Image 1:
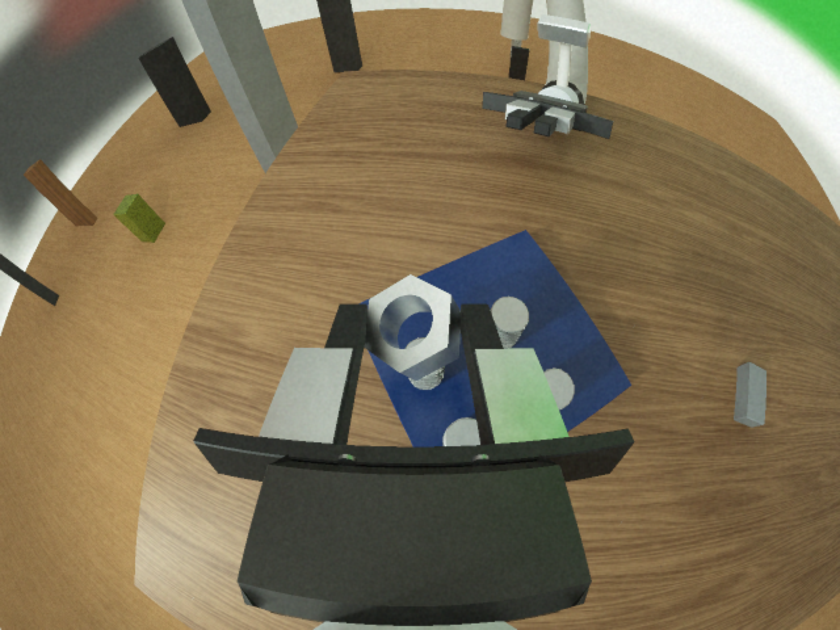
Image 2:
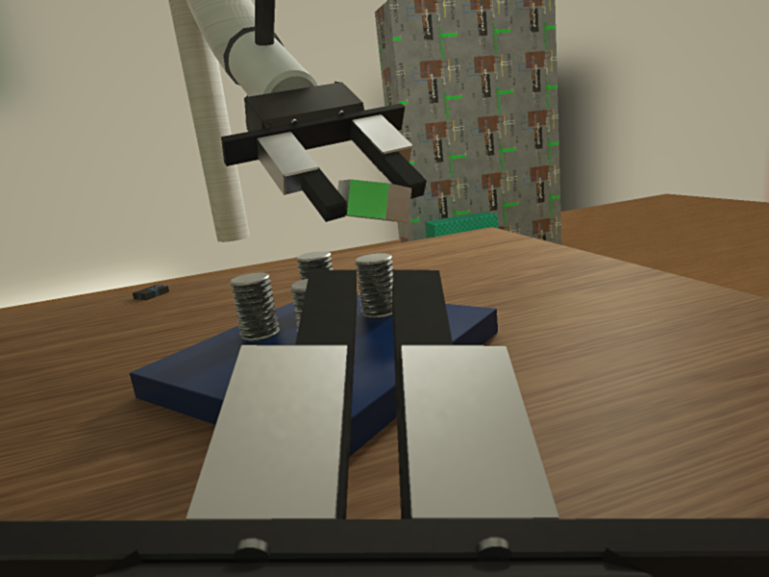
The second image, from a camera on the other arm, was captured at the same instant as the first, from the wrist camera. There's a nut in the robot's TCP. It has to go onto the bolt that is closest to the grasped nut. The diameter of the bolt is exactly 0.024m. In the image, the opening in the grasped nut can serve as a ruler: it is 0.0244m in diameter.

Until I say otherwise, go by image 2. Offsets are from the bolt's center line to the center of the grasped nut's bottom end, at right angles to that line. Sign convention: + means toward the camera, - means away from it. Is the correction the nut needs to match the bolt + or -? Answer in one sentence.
The correction is -.
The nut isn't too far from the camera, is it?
No, it isn't.
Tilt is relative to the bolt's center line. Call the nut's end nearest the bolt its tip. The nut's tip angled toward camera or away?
toward
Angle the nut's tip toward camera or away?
away
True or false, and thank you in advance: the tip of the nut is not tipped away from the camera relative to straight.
True
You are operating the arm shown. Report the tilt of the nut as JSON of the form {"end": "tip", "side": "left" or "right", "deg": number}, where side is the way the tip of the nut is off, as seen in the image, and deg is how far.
{"end": "tip", "side": "left", "deg": 13}
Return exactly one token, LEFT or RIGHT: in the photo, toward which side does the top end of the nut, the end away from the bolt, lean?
RIGHT
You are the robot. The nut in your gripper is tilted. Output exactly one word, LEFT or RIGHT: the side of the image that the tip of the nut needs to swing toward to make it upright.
RIGHT
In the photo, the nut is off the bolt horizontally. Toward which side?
The right side
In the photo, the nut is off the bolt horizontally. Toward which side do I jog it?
The left side
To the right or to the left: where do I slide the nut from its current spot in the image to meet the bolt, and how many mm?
To the left, 1.6 mm
